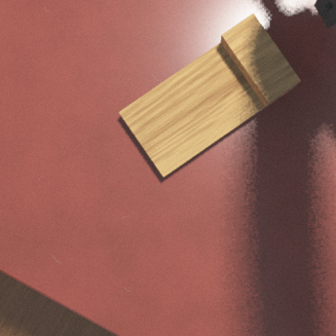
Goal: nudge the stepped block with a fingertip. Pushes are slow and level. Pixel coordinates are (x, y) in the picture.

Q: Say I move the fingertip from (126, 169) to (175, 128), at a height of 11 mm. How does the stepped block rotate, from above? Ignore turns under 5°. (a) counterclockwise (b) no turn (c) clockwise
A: b
